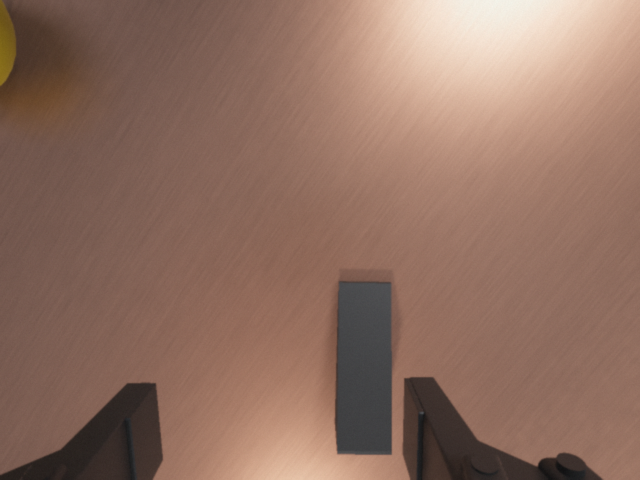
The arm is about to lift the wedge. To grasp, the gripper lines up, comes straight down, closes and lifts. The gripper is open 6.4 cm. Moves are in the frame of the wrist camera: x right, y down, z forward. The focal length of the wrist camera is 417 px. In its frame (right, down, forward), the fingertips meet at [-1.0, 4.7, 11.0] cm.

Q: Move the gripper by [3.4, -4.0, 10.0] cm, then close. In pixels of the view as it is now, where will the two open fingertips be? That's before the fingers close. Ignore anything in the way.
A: [303, 255] and [430, 253]

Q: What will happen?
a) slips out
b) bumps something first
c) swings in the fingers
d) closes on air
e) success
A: d

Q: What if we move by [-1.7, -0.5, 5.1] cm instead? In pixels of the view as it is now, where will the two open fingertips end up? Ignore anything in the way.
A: [167, 351] and [333, 347]

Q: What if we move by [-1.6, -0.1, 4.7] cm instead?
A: [164, 365] and [335, 361]

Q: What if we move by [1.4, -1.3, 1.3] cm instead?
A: [223, 357] and [440, 353]

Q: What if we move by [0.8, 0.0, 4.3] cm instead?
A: [226, 370] and [400, 366]

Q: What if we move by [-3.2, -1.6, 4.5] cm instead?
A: [118, 326] and [291, 323]

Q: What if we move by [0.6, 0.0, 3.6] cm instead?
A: [218, 376] and [400, 373]
